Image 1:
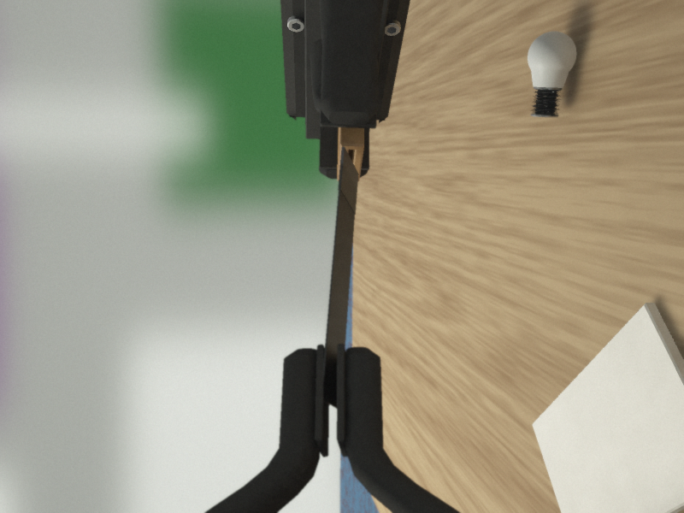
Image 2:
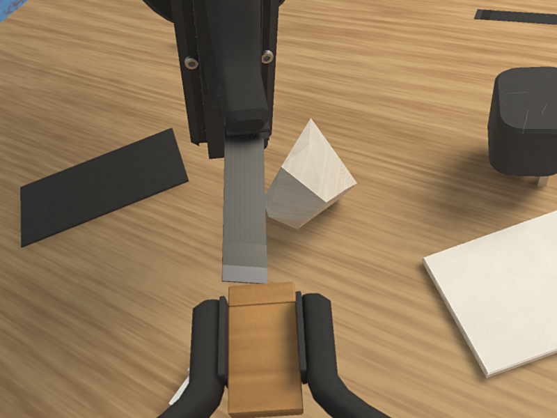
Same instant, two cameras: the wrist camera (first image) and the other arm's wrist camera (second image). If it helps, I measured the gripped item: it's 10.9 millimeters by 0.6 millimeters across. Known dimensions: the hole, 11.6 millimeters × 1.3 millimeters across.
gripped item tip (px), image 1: x=350, y=160
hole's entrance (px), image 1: x=350, y=165
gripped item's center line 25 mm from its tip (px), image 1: x=341, y=270
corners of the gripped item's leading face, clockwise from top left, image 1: x=341, y=146, x=344, y=146, x=358, y=173, x=355, y=173
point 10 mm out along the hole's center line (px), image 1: x=350, y=205
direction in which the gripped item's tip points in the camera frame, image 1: [0.08, -0.92, 0.38]
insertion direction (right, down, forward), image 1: [0.01, -0.92, 0.40]
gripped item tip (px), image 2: x=244, y=282
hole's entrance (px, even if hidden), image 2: x=262, y=287
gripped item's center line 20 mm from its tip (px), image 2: x=244, y=208
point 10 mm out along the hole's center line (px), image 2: x=260, y=249
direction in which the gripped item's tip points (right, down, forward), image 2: [0.03, 0.88, -0.47]
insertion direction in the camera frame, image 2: [0.05, 0.85, -0.53]
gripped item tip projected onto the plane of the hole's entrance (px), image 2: x=244, y=288
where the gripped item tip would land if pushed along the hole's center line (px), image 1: x=350, y=154

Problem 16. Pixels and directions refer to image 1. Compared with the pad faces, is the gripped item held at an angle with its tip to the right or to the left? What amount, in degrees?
5 degrees right

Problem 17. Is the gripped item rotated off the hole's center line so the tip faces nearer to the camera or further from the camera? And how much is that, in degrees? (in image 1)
1 degree nearer

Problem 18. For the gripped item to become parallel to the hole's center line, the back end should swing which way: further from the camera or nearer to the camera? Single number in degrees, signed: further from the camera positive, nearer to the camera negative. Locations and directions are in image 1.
-1

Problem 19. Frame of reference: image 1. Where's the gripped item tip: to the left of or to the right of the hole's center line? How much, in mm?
0.0 mm

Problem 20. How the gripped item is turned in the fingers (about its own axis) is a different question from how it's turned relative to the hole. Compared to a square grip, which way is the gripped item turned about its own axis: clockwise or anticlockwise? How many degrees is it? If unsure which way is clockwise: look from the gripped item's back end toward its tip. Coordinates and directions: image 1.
12 degrees anticlockwise

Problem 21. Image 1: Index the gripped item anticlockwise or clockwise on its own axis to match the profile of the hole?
clockwise

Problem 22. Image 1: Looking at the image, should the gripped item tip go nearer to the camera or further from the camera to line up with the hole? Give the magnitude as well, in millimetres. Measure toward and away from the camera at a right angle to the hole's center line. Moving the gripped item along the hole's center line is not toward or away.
4.1 mm further

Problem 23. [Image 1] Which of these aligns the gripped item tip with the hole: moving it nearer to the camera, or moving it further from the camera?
further

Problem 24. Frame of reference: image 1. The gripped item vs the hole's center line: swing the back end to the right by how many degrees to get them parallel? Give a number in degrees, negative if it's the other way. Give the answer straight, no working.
4

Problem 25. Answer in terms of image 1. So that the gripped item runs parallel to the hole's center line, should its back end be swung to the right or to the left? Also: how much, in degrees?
4 degrees right
